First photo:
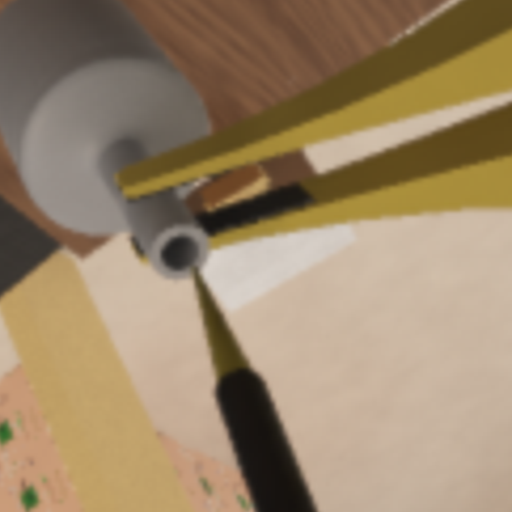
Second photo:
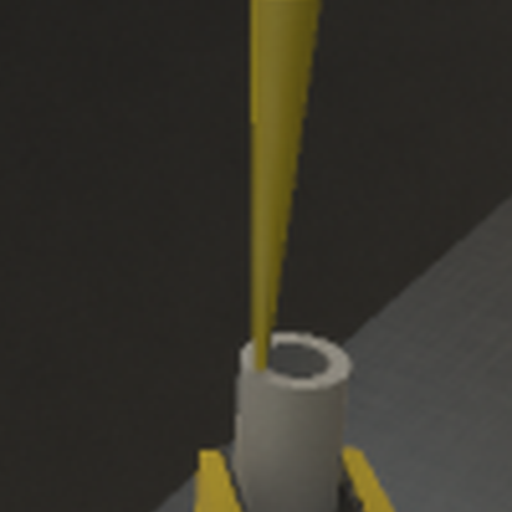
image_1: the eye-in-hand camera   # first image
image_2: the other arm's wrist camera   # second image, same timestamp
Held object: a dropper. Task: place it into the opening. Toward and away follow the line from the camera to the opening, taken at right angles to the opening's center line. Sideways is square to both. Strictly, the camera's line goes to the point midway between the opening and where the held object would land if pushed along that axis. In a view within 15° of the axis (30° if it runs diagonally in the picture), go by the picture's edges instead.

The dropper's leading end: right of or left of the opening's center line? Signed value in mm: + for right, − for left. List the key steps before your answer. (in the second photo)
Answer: Tip at [260, 369], opening at [295, 360]
Gap along the axis ≈ 0.2 mm
Pushed straight in, it lands at [259, 371]
Its miss has a component of 34.4 px left
Scale that way ≈ 11.42 px/mm
Offset = 34.4 / 11.42 = 3.0 mm
Answer: -3.0
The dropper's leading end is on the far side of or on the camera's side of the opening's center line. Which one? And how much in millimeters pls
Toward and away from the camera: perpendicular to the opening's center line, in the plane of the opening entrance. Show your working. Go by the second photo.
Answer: The second photo: tip at [260, 369], opening at [295, 360]
The first photo: tip at [194, 269], opening at [180, 253]
Let g be the gap along the axis, d the offset away from the second photo's camera, and s the offset to the right in the second photo
s ≈ -3.0 mm
In the second photo it looks -1.1 mm out along the axis: 0.86 g + 0.52 d + 0.01 s = -1.1
In the first photo it looks 0.6 mm across the axis (right is positive): -0.85 d + 0.52 s = 0.6
Solving: g = 0.3 mm, d = -2.5 mm
Answer: Camera's side, 2.5 mm
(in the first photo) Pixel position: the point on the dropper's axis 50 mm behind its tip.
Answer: [260, 443]
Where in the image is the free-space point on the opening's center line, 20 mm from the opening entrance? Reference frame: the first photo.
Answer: [217, 312]
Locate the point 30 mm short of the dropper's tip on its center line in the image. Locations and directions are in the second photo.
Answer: [282, 54]
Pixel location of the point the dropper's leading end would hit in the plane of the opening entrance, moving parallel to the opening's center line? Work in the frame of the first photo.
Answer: [194, 269]
